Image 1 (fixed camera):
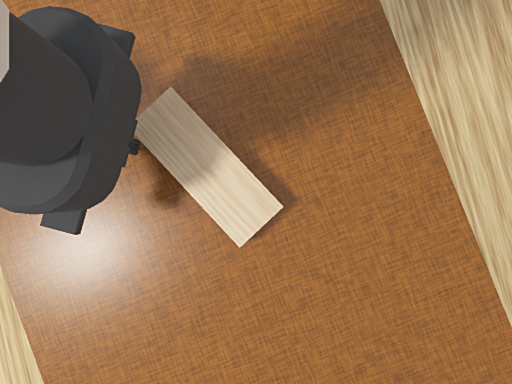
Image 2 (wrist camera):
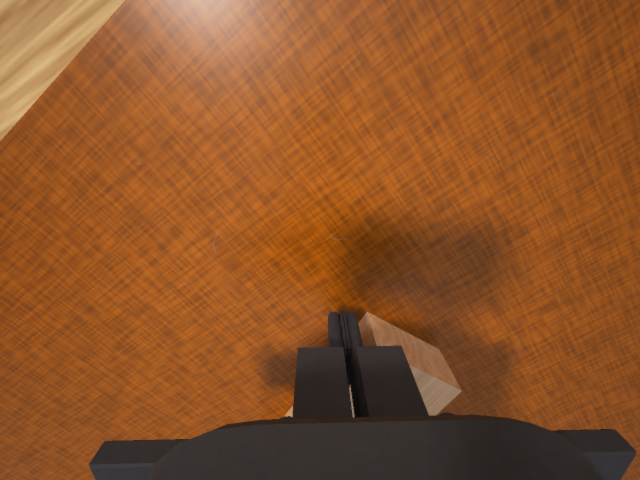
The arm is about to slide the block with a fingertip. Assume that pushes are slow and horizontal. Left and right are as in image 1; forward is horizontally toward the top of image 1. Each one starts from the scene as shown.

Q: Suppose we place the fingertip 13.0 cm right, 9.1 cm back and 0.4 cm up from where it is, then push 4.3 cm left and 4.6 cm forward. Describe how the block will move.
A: It slides along with almost no turn.

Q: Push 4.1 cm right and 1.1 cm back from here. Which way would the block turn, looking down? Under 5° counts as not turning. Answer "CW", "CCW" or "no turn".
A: CW

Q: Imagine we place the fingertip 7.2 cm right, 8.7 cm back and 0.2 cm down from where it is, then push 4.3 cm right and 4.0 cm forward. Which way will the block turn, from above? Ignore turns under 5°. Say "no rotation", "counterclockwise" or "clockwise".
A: counterclockwise

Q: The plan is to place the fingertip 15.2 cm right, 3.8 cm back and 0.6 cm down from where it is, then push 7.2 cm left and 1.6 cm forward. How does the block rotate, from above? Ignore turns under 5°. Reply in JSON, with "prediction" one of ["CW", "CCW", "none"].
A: {"prediction": "CW"}

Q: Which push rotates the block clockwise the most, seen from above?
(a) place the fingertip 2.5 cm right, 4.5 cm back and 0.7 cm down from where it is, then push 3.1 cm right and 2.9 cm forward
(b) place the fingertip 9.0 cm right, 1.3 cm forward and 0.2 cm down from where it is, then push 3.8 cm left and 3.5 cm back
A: (a)

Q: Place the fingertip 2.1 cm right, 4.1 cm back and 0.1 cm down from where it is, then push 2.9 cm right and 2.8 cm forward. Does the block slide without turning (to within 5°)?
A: No.

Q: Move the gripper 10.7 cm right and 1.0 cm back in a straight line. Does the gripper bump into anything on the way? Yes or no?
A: Yes

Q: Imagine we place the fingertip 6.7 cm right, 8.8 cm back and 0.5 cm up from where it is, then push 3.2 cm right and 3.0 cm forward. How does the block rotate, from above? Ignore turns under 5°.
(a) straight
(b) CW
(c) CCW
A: c

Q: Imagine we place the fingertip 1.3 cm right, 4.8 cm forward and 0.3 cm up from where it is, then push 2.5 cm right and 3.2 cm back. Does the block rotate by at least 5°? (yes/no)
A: no

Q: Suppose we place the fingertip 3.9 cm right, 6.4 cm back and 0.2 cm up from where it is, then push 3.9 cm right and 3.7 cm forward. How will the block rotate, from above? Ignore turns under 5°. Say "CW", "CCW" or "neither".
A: CCW

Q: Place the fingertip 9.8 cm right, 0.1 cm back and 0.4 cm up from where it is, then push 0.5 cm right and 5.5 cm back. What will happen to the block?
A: It slides, and turns clockwise by about 20° (seen from above).
